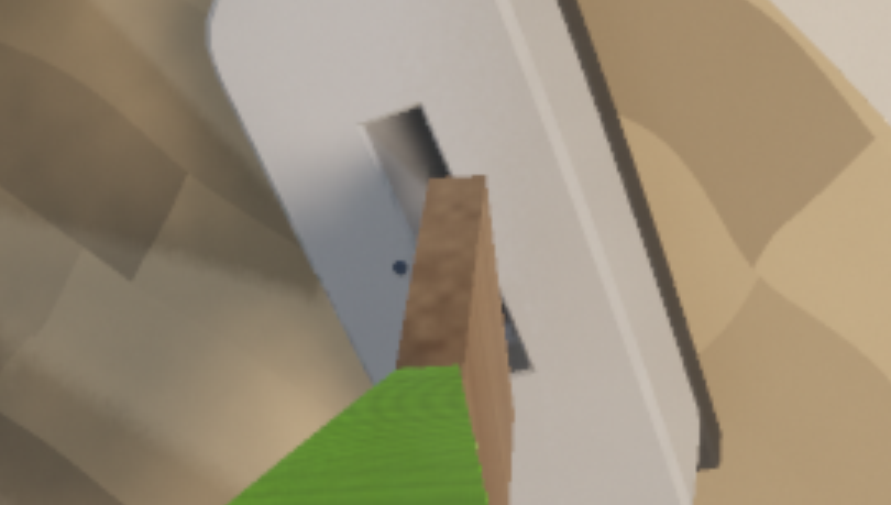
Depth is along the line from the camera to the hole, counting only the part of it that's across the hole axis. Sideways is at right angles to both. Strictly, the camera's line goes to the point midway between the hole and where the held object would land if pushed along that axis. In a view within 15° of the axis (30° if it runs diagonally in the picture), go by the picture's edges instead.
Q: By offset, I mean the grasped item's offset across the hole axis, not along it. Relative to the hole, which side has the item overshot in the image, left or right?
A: Right

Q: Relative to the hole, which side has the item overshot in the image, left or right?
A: Right

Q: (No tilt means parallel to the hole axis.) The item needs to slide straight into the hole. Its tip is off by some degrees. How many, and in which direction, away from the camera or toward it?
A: 8 degrees, toward the camera.

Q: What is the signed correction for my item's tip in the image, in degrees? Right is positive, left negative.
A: 13°

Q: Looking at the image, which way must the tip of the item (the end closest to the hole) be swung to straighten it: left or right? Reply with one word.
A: right

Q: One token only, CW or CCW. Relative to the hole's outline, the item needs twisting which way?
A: CCW

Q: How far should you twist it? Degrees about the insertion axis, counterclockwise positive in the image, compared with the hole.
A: +18

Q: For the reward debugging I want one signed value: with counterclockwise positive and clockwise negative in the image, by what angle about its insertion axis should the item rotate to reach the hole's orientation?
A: 18°
